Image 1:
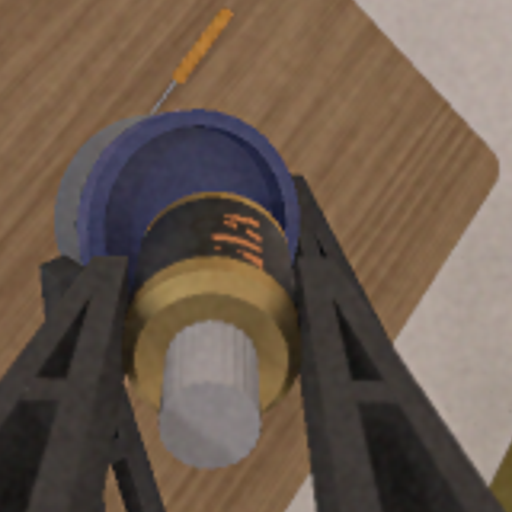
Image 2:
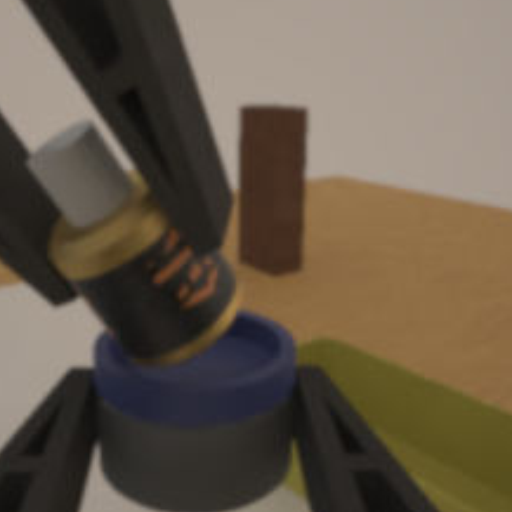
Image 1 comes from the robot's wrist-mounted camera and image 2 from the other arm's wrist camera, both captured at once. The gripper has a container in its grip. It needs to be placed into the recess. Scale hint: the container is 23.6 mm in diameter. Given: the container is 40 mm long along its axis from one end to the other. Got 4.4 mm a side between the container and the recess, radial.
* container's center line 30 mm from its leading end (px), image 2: (94, 191)
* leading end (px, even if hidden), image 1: (214, 254)
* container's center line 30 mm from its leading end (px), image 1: (211, 373)
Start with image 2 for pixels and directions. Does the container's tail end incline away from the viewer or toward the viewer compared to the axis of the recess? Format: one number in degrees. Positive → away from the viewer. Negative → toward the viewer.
-14
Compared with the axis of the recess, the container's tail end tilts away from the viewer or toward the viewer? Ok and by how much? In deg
toward, 14 deg
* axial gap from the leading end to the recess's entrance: 5.3 mm
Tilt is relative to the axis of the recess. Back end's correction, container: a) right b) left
a
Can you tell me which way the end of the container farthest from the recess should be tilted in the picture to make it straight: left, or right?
Right
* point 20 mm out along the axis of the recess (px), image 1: (251, 234)
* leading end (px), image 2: (188, 324)
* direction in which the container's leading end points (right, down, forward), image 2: [0.49, 0.76, 0.43]
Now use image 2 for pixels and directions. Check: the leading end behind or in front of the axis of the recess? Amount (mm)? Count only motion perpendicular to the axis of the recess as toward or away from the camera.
in front, 4.3 mm
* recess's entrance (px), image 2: (194, 341)
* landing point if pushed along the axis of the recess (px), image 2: (189, 351)
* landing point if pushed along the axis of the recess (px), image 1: (201, 251)
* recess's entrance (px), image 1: (199, 223)
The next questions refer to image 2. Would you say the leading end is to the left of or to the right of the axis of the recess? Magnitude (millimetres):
left, 1.1 mm
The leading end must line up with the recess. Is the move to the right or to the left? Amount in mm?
right, 1.1 mm
